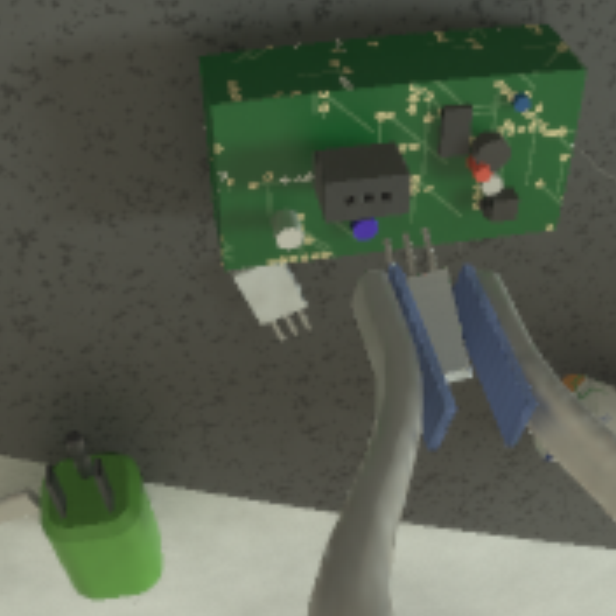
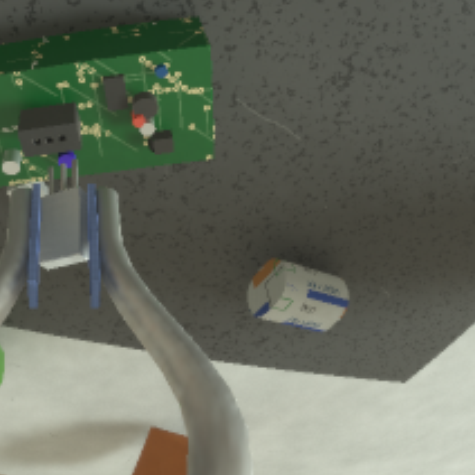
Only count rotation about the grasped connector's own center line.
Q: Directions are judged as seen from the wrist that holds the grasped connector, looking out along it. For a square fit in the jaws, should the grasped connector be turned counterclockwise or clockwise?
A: clockwise
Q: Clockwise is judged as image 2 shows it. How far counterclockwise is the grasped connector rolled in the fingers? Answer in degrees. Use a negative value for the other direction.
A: +31
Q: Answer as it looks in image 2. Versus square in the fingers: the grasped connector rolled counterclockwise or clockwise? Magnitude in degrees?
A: counterclockwise, 31°
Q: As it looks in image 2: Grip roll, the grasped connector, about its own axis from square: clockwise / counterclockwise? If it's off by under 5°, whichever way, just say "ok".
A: counterclockwise
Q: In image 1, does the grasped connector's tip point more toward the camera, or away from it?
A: away
